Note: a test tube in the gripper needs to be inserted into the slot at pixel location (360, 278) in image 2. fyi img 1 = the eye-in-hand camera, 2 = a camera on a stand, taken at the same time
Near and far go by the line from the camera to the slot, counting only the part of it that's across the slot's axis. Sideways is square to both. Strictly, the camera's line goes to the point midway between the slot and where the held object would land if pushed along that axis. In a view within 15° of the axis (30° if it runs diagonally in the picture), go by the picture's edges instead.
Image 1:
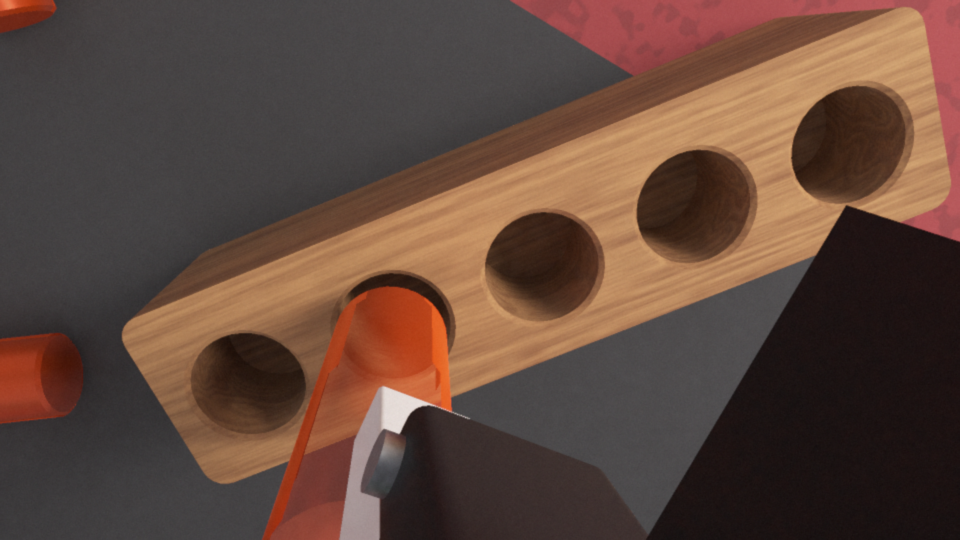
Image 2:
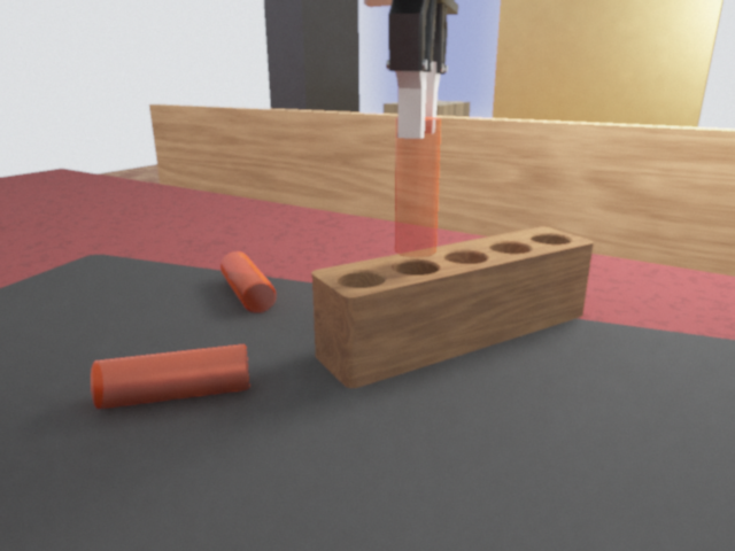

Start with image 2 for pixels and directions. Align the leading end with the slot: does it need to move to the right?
No
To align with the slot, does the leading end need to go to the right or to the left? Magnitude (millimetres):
31.9 mm left
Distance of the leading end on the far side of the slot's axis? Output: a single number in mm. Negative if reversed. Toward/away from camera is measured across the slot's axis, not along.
22.2
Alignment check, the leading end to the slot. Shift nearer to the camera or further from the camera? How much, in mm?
22.2 mm nearer
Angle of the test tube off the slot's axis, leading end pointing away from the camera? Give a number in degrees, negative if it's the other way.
-0.8
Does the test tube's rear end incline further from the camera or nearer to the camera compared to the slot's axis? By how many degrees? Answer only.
0.8° further
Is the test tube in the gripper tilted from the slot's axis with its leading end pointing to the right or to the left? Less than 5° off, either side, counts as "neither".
neither
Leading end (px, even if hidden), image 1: [391, 337]
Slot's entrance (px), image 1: [247, 387]
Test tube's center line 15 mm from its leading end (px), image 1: [387, 365]
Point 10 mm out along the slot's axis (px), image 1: [236, 407]
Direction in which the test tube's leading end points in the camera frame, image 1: [-0.07, -0.29, 0.95]
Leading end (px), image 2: [415, 252]
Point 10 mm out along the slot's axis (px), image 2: [360, 262]
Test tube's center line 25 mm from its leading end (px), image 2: [416, 211]
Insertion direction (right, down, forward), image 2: [0.00, 0.94, 0.35]
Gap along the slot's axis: 8.9 mm
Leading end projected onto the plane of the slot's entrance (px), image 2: [415, 266]
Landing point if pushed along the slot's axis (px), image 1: [392, 322]
